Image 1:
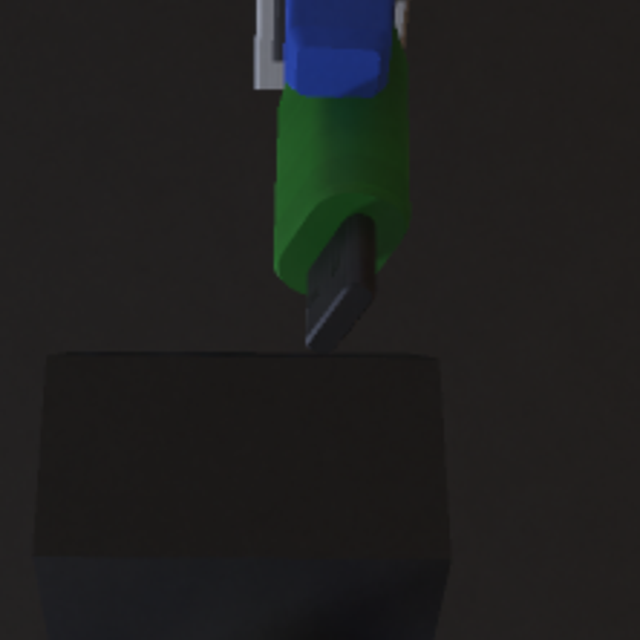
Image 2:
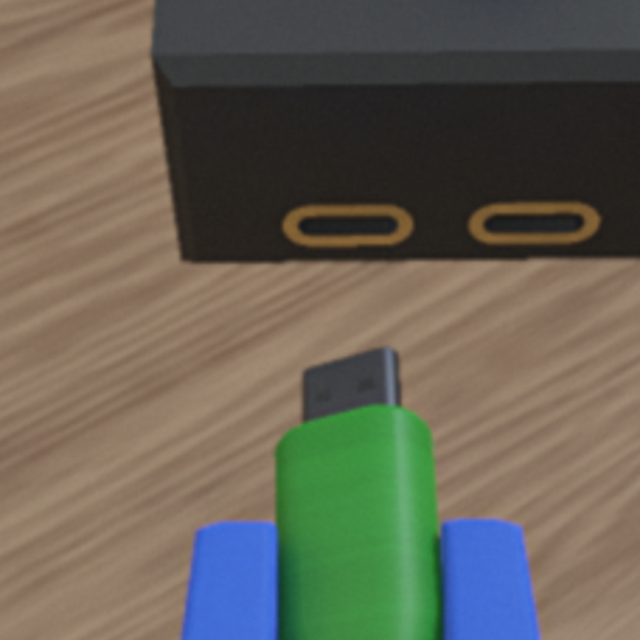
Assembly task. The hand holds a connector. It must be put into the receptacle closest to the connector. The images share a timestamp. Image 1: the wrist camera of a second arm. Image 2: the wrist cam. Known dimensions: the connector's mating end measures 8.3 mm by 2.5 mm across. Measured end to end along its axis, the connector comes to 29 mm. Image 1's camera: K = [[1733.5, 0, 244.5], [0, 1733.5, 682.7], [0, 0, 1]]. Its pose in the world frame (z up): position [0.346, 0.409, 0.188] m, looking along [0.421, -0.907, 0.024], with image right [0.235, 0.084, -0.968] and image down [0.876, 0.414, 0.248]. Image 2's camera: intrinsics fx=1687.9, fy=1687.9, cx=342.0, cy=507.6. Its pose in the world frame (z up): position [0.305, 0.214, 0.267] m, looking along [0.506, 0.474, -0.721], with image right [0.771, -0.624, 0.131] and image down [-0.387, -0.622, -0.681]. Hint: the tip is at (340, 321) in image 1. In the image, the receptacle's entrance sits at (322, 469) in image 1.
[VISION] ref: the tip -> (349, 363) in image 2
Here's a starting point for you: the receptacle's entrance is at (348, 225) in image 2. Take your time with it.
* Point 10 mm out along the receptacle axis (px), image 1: (320, 353)
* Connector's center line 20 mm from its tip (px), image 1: (341, 122)
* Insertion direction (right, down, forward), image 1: [0.00, 0.89, -0.46]
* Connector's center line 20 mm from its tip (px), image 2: (359, 587)
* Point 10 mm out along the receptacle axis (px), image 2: (349, 322)
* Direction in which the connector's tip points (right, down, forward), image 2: [-0.03, -0.87, 0.49]
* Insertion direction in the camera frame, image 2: [-0.01, -0.86, 0.51]
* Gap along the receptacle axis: 13.0 mm
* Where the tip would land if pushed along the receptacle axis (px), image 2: (348, 237)
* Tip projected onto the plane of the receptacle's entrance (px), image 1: (344, 470)

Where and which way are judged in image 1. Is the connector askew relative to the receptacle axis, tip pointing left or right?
Left

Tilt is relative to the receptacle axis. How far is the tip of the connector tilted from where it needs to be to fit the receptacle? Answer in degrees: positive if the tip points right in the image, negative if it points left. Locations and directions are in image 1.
-2°

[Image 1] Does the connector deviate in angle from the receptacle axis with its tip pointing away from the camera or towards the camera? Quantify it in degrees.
Towards, 2°

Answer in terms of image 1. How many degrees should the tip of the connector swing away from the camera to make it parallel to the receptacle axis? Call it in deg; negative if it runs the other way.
2

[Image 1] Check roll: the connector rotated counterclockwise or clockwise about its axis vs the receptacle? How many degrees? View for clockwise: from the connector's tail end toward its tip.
Counterclockwise, 23°

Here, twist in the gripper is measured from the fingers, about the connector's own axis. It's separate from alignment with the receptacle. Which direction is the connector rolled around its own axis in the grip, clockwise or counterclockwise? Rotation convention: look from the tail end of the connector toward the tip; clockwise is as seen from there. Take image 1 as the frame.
Counterclockwise

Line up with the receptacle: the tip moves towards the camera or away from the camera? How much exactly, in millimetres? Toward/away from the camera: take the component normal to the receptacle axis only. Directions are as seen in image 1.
Towards, 0.1 mm
